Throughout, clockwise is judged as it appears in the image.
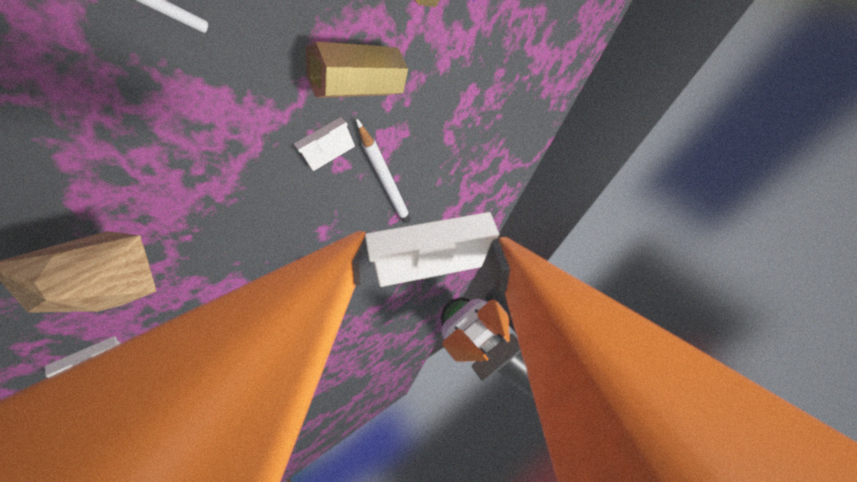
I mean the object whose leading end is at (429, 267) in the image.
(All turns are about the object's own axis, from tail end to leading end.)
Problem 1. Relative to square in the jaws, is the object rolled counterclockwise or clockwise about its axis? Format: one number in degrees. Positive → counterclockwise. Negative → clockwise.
16
